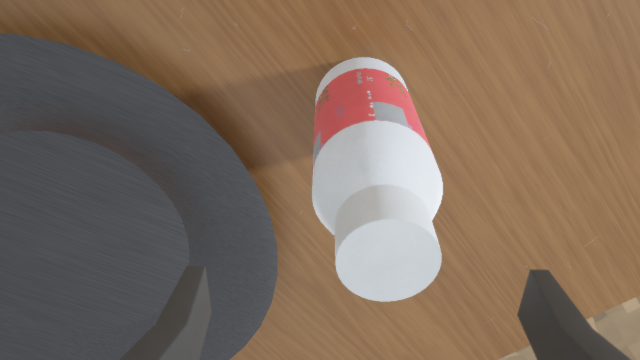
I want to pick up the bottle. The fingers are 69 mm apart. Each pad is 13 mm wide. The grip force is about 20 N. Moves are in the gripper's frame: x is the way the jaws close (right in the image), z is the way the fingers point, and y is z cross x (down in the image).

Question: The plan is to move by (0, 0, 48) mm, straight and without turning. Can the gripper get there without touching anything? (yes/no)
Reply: yes
